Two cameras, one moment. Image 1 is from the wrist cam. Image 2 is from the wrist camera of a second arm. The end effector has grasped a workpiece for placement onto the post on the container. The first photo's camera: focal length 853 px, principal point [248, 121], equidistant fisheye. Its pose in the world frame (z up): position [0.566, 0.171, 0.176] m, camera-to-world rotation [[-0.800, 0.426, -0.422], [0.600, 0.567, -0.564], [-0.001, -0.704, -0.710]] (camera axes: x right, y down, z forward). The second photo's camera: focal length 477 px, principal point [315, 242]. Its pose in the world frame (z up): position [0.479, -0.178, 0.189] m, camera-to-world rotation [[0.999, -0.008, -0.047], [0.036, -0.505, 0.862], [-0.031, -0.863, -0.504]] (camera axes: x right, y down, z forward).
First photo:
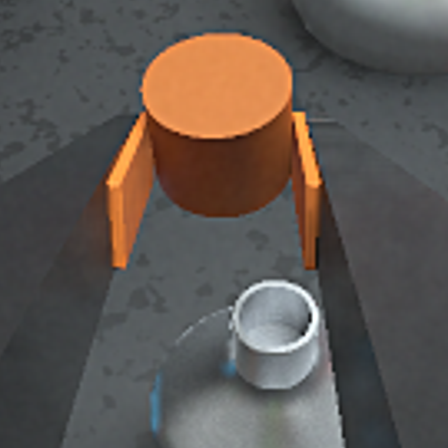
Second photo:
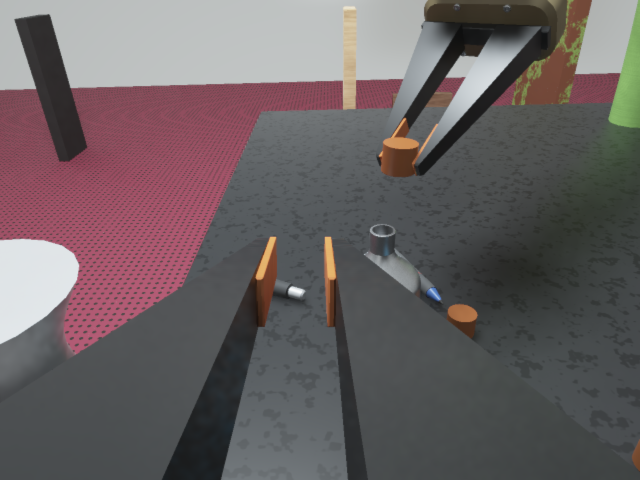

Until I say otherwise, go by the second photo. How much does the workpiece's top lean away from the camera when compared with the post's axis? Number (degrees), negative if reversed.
0
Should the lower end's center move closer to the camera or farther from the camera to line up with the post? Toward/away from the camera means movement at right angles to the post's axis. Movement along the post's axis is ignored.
Farther
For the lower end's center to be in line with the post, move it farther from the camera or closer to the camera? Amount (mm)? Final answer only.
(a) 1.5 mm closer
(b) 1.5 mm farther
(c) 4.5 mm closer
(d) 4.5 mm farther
d
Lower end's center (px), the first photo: [224, 165]
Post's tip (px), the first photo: [275, 315]
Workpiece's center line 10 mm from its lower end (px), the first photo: [220, 120]
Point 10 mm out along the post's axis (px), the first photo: [276, 287]
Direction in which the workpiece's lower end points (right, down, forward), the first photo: [0.04, 0.69, 0.72]
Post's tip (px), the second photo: [382, 230]
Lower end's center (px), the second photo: [398, 171]
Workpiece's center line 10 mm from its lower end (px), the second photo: [399, 155]
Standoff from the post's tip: 44.1 mm
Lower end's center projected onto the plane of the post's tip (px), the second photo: [394, 233]
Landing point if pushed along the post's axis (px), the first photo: [229, 315]
